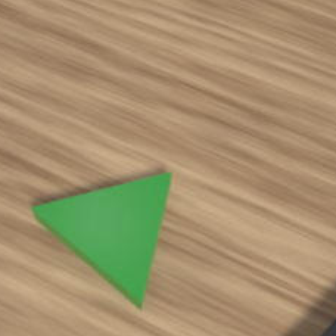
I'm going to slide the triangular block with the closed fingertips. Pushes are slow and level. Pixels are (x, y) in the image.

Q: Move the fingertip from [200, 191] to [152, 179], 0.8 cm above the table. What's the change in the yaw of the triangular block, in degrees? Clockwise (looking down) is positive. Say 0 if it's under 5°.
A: -22
